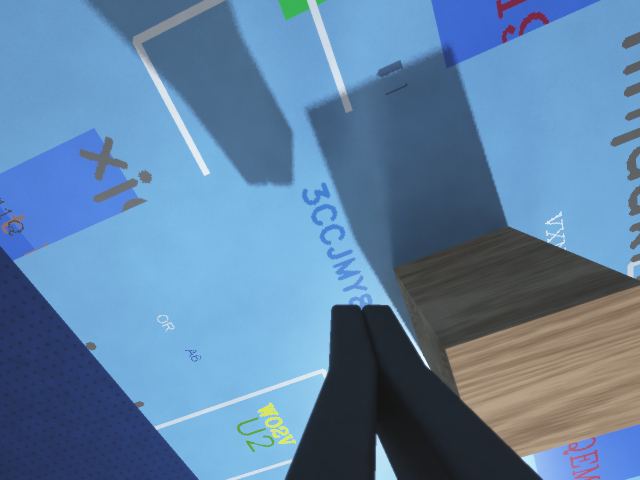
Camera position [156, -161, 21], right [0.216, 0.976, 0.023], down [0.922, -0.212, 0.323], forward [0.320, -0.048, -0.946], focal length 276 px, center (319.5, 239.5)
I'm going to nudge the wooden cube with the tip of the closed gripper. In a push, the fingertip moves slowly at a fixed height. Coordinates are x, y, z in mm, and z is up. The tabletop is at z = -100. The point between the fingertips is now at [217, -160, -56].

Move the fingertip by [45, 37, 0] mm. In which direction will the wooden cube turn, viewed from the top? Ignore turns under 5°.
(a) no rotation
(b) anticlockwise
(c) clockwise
b
